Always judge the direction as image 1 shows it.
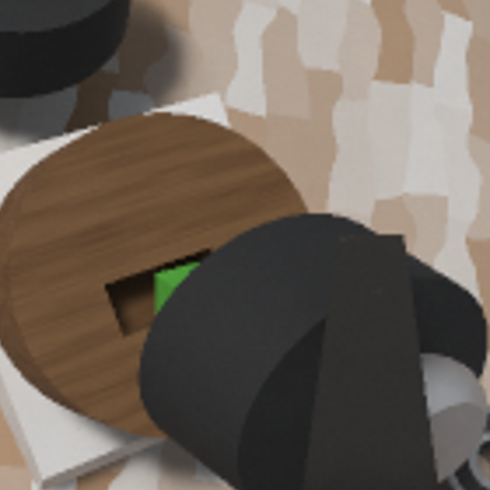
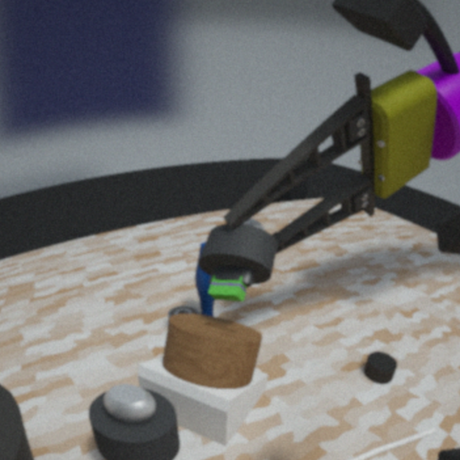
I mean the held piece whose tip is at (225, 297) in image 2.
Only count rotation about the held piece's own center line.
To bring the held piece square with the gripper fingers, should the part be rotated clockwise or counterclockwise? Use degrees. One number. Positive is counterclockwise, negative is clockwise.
8
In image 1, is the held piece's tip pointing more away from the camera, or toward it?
away
